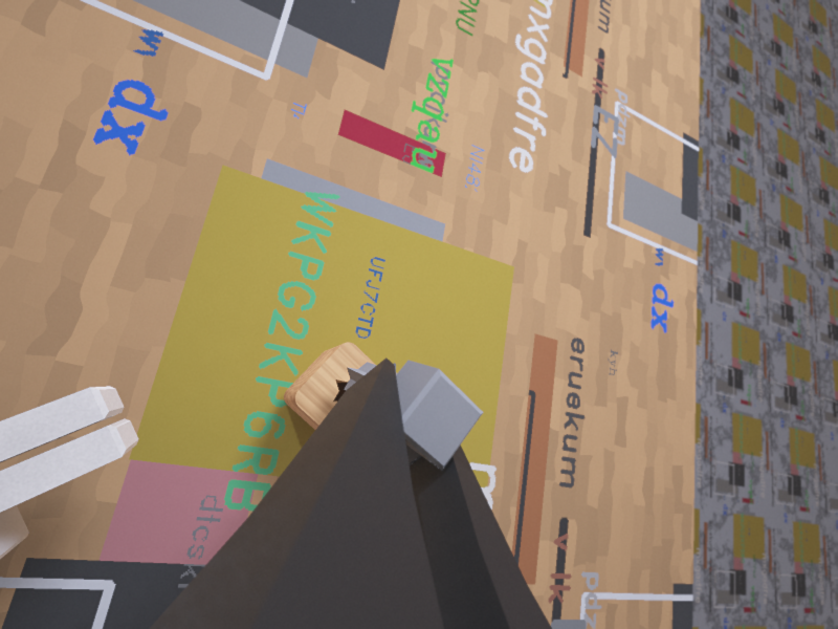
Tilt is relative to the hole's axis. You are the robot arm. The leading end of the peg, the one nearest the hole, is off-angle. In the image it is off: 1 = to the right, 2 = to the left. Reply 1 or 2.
2

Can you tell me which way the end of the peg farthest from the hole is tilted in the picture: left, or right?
Right

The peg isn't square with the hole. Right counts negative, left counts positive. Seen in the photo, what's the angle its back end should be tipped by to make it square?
2°

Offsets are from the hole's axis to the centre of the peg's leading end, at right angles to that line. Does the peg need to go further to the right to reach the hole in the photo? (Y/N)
N

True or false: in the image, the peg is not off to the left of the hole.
True

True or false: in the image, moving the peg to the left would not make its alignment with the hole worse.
True

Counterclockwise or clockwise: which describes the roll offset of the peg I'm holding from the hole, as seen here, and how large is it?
Counterclockwise, 4°.

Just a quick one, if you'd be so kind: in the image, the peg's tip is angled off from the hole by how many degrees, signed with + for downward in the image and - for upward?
-10°

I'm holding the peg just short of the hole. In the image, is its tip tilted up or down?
Up

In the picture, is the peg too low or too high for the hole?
It's too high in the picture.

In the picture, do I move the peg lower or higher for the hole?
Move it lower in the picture.
